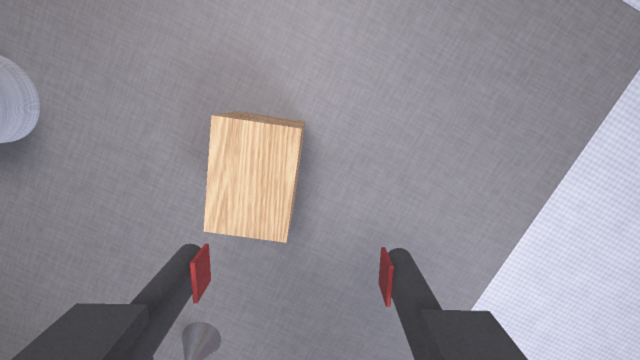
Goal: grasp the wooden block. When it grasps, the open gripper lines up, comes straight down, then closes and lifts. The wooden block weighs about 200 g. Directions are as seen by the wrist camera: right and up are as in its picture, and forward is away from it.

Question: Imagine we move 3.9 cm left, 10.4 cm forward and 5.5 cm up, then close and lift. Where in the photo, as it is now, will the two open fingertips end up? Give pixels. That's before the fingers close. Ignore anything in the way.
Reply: [204, 164] and [310, 166]

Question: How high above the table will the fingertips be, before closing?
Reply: 2.1 cm

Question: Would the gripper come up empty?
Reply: No
